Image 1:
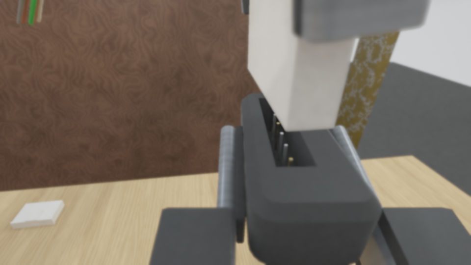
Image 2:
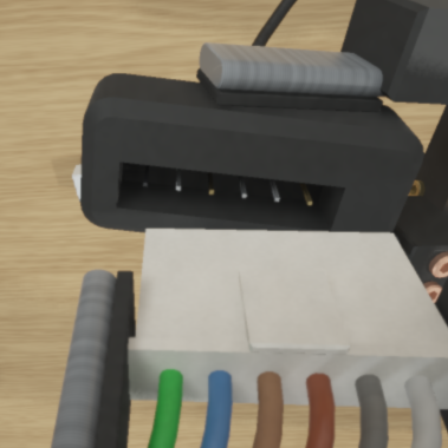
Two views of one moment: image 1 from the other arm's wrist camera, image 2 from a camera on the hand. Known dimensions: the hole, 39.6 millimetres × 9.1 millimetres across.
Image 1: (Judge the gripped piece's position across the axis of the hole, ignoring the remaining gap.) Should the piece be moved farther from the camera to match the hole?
Yes
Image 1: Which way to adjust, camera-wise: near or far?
Far.
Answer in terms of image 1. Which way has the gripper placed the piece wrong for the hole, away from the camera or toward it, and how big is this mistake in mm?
Toward the camera, 6.2 mm.
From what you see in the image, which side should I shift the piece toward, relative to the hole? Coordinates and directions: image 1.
The right
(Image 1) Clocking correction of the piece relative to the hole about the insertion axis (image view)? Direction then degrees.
CW 6 deg
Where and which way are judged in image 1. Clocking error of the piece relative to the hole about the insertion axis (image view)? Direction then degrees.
CCW 6 deg
